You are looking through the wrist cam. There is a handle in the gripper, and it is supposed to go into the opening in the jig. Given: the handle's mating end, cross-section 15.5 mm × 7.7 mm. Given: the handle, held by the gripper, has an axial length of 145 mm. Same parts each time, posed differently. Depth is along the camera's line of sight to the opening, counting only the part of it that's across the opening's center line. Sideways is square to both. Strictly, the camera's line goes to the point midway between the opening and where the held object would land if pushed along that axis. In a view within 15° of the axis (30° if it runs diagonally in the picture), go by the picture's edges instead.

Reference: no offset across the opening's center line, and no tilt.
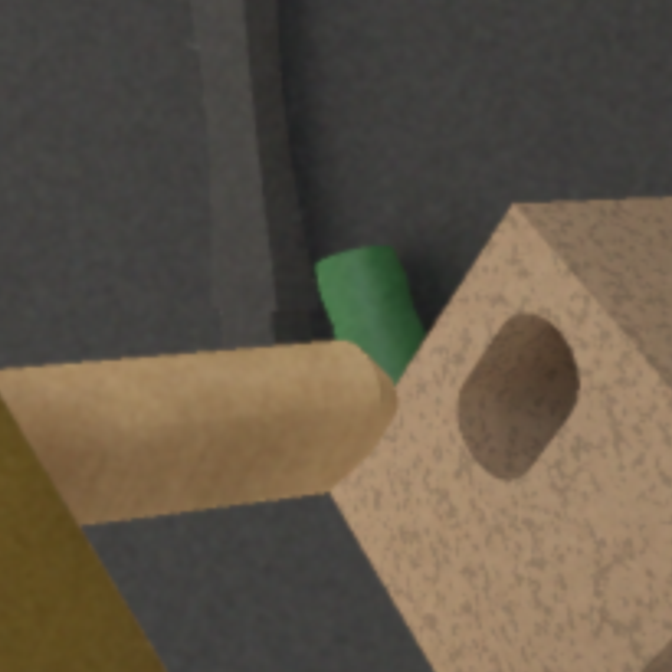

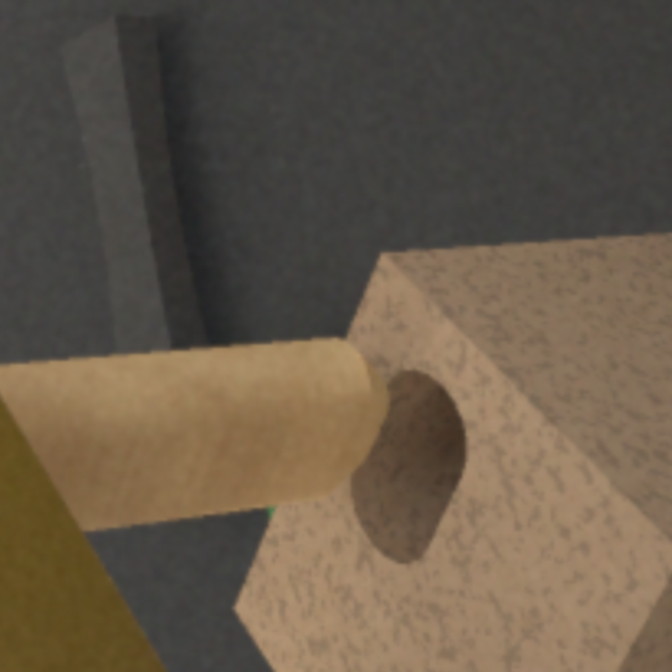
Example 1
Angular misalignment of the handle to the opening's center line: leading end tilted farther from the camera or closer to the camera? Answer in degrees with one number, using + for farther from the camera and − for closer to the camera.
-1
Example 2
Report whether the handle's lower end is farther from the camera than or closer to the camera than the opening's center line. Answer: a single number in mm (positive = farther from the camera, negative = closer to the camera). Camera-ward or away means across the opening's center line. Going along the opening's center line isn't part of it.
3.7

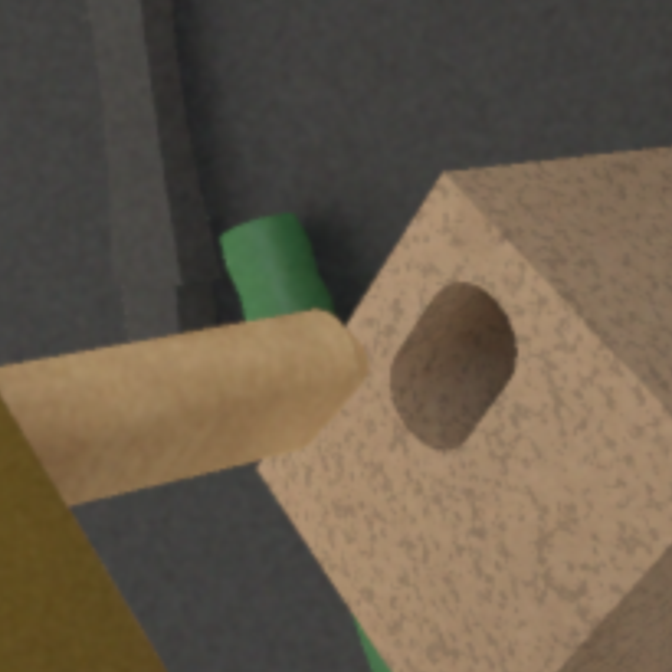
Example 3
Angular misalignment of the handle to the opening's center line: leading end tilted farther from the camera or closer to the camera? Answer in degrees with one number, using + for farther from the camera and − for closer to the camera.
-1
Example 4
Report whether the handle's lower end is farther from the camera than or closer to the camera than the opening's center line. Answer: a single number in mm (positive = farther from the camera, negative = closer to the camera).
4.1
